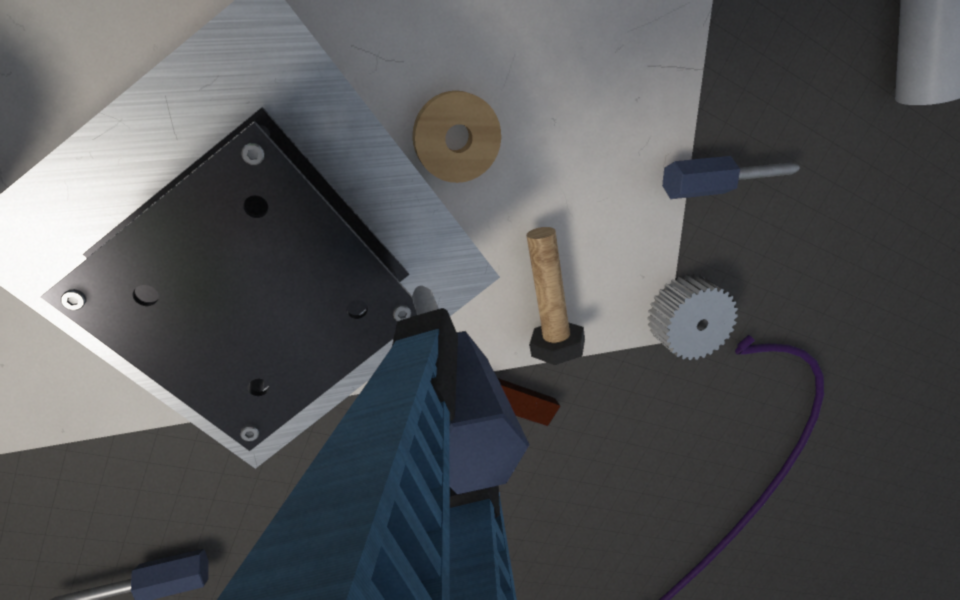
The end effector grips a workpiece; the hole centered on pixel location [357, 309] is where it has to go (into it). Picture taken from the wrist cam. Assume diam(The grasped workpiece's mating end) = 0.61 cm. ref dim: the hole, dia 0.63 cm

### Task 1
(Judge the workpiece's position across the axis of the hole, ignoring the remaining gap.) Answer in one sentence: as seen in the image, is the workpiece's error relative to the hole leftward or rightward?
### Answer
Its error is rightward.
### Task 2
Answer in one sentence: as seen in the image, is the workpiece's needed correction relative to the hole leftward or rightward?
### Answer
Its needed correction is leftward.
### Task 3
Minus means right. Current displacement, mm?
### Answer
-19.4 mm
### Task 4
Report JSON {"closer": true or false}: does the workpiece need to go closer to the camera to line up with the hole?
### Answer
{"closer": false}
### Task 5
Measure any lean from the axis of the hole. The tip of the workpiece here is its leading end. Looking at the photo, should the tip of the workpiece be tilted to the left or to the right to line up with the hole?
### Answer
To the left.
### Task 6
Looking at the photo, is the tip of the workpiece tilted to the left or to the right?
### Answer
To the right.
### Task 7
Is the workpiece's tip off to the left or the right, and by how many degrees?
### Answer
The right, 2°
